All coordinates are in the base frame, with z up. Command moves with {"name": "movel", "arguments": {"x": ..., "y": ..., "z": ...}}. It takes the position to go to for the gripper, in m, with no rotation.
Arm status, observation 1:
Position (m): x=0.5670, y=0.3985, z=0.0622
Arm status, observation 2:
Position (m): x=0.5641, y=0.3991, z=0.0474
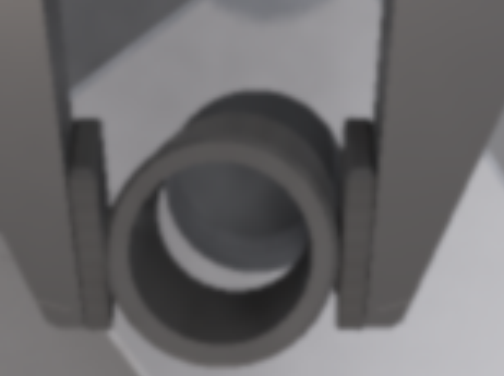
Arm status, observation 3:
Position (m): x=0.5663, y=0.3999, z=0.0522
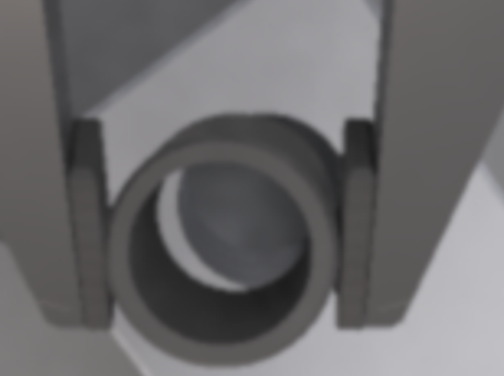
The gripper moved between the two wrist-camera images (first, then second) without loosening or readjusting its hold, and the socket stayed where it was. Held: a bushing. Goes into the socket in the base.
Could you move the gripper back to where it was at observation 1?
{"name": "movel", "arguments": {"x": 0.5670, "y": 0.3985, "z": 0.0622}}
